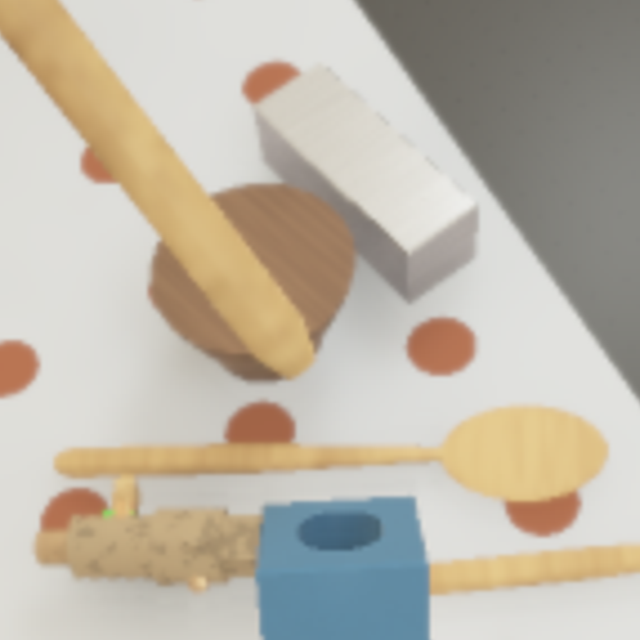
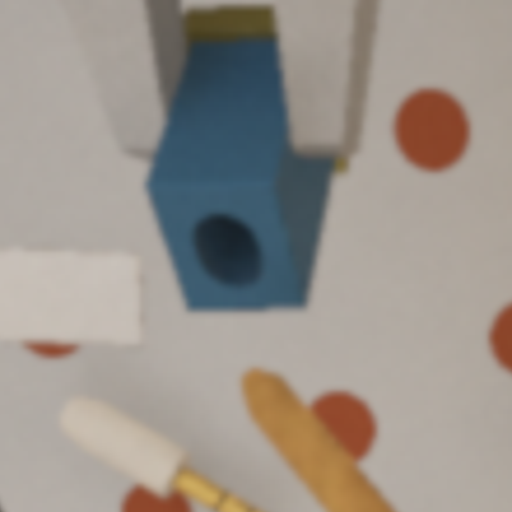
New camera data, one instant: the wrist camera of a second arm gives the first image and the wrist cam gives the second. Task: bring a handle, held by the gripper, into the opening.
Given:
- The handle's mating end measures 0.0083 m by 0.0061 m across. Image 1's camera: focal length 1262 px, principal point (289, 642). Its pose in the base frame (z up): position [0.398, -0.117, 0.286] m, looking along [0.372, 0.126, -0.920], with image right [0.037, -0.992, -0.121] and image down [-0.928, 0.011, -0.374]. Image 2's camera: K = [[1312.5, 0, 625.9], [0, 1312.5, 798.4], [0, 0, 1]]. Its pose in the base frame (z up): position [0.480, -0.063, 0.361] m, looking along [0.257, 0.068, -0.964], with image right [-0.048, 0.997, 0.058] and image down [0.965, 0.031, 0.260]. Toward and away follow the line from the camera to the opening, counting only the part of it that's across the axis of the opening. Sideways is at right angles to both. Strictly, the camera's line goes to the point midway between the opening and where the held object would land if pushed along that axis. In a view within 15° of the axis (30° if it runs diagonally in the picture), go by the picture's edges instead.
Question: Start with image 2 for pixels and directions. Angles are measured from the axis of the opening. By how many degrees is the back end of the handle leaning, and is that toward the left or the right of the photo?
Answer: 30°, toward the right.
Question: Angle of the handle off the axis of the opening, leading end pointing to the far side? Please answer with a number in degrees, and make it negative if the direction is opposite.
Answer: 16
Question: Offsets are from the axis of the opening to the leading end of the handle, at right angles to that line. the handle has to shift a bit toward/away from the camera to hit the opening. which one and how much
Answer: toward, 7.8 mm
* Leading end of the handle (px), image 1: (302, 367)
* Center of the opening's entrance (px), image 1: (340, 530)
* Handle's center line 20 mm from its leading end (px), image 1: (178, 208)
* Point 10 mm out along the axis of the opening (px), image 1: (335, 435)
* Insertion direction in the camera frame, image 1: [0.07, 0.89, 0.45]
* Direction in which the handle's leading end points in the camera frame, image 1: [0.61, 0.71, 0.35]
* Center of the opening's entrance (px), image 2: (228, 251)
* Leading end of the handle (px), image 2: (255, 384)
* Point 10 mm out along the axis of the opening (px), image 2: (216, 298)
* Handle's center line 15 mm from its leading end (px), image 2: (306, 446)
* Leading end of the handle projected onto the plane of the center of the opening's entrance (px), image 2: (270, 316)
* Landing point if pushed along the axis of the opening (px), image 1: (310, 497)
